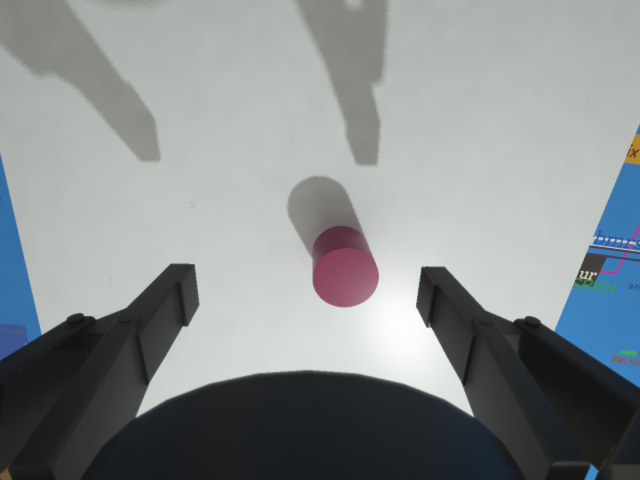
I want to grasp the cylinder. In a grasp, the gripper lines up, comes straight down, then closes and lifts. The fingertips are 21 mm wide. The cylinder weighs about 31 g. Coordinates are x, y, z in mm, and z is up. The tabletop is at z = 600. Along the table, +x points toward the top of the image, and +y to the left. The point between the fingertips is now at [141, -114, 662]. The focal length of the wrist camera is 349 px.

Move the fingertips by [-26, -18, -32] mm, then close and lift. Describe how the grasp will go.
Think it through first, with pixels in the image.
Open fingertips: [253, 298] and [429, 299]
Their height above the table: 30 mm
Way in: clear.
The fingers overlap it by 5 mm from their tips.
Width at the pads: 33 mm
Once gripped, the pads press on it about 20° from head-on.
Weight: about 31 g
Center of mass: [343, 264], 12 mm horizontally from the middle of where it's gripped
The pads can hold that.
Answer: It's held firmly, and lifts cleanly.

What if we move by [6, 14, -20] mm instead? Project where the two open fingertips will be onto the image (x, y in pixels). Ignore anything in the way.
[180, 254] and [380, 257]
